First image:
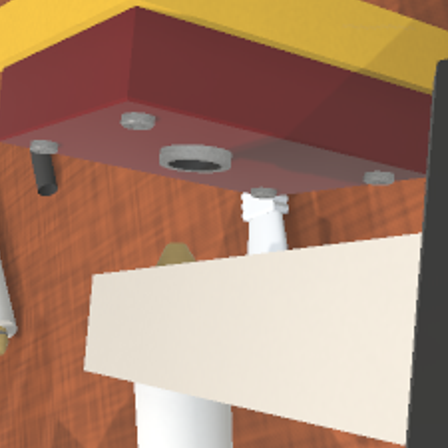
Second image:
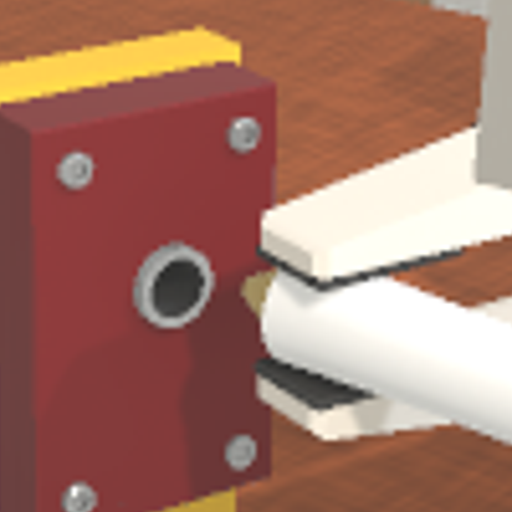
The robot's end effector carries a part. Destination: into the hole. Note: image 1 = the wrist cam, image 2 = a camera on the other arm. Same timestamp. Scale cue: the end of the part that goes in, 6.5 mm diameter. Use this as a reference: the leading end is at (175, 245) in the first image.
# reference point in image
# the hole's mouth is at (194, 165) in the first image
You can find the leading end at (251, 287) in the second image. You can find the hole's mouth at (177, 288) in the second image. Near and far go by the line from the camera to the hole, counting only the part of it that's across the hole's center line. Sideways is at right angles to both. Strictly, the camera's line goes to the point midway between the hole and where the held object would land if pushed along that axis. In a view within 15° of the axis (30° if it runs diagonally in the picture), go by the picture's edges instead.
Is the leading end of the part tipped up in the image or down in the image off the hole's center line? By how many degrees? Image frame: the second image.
Down, 8°
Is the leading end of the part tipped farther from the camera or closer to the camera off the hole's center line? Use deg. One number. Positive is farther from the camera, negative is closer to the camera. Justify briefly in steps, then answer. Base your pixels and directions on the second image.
Leading end at (251, 287)
30 mm back along its center line: (450, 362)
If it were straight, that would be at (407, 379)
The difference has a component of 33.7 px farther from the camera
At about 6.57 px/mm, that's 33.7 / 6.57 = 5.1 mm
Its tail end leans asin(5.1 / 30) = 10° that way, so its leading end points closer to the camera
Answer: -10
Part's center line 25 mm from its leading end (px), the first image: (183, 427)
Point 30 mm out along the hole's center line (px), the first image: (175, 374)
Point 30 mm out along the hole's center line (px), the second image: (321, 377)
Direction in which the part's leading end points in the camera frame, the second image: [-0.72, -0.18, 0.67]
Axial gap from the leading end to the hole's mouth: 12.2 mm
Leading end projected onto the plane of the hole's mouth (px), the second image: (195, 254)
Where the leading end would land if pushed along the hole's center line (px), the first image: (183, 158)
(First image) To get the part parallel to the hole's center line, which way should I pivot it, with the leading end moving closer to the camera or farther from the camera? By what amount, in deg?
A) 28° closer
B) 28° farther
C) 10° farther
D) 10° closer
D
